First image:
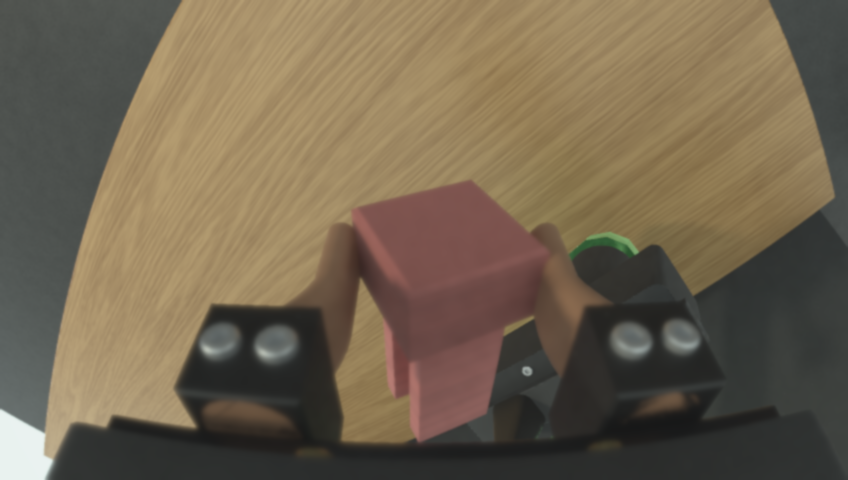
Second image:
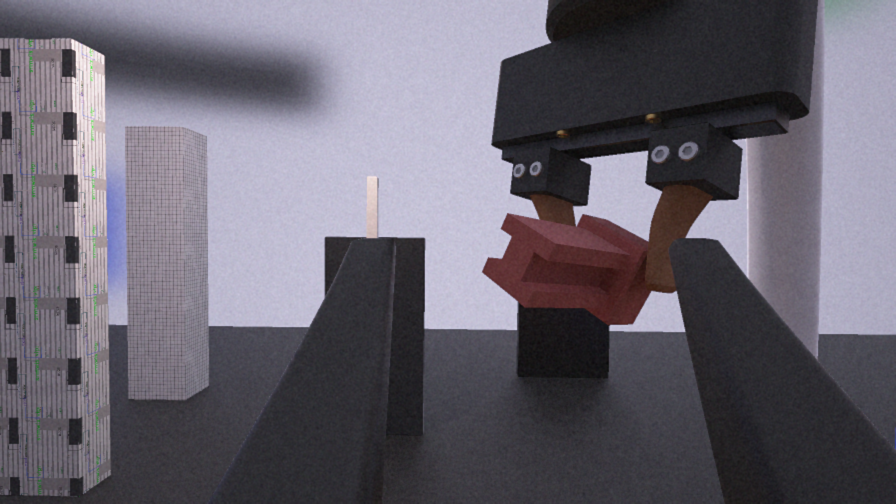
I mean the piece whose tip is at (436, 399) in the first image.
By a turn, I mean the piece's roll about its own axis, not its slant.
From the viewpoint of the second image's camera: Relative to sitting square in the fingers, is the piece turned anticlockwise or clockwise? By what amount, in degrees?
clockwise, 26°
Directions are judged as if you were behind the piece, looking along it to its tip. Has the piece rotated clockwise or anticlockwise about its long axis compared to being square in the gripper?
anticlockwise
